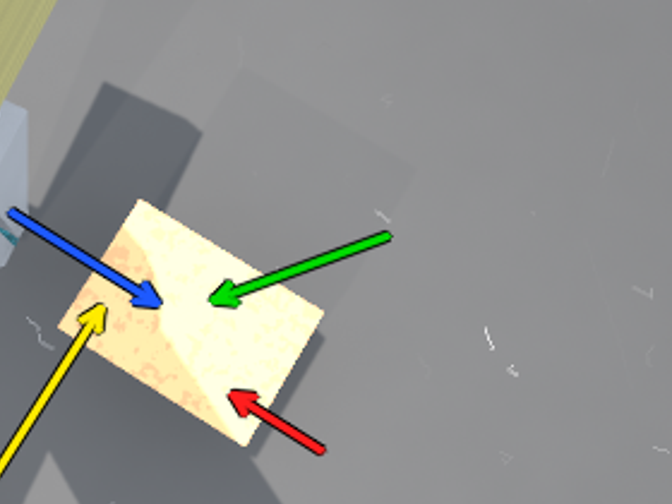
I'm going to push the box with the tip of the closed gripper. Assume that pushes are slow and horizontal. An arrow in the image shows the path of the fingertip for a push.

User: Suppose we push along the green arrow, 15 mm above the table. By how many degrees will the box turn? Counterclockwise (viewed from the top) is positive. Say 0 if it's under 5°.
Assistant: 0
